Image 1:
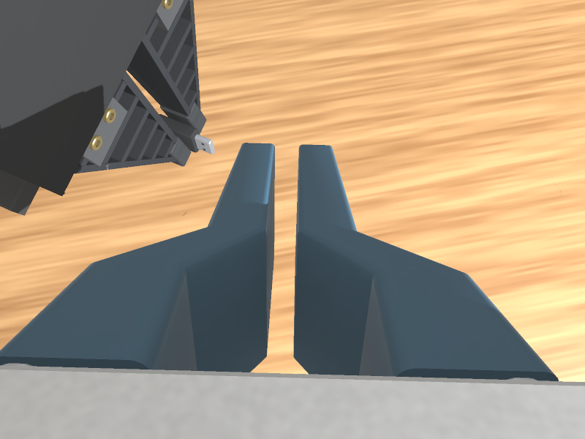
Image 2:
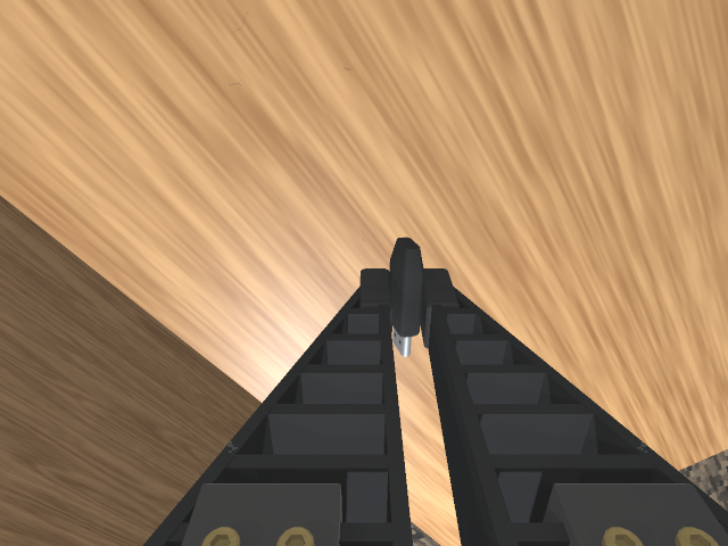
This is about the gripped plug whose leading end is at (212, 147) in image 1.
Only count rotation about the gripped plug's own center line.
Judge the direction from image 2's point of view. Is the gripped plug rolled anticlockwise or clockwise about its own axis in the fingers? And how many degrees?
17° anticlockwise
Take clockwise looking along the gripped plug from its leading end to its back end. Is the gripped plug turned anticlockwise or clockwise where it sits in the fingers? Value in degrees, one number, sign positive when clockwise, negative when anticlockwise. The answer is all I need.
17
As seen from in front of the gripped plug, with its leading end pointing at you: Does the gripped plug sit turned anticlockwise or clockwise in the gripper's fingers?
Clockwise
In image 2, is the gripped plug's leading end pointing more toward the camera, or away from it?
Away
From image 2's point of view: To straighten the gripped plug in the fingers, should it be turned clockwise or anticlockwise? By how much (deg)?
17° clockwise
